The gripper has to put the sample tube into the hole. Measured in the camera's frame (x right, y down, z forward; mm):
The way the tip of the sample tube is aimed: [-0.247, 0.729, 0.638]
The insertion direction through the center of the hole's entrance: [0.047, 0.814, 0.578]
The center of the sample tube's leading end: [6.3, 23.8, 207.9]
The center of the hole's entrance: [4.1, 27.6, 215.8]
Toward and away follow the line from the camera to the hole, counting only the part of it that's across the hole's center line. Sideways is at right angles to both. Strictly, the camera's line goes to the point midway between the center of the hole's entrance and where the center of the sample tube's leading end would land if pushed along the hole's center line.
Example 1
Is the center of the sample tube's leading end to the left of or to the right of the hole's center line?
Right
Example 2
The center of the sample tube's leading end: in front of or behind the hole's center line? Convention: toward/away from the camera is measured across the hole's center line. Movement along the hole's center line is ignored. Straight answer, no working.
In front
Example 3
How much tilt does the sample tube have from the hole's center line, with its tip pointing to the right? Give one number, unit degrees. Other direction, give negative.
-17
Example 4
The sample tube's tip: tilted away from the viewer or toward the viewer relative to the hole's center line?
Away
